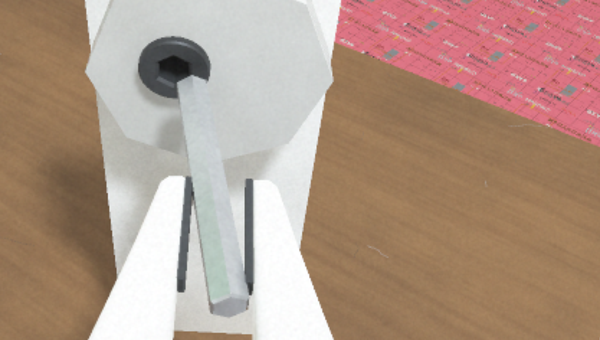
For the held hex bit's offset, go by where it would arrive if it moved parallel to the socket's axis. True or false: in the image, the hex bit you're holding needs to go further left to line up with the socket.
True

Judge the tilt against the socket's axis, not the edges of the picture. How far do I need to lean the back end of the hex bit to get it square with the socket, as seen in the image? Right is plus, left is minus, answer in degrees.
-10.1°

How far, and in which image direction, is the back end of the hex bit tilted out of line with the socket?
10.1° to the right

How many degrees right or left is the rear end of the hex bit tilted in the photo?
10.1° right.
